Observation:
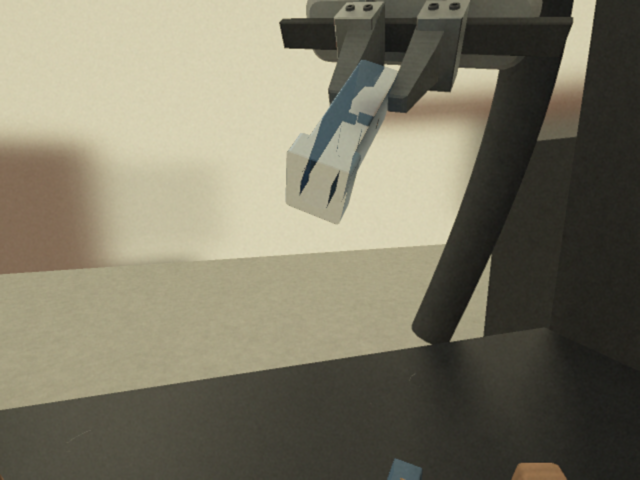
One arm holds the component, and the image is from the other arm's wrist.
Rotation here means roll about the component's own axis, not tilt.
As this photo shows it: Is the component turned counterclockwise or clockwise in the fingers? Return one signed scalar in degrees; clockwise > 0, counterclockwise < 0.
14
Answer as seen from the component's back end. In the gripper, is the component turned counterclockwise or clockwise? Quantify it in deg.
14 degrees counterclockwise
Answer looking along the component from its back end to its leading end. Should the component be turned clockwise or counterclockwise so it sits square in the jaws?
Clockwise
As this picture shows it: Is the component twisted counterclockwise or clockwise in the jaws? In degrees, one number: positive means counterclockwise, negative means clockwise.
-14
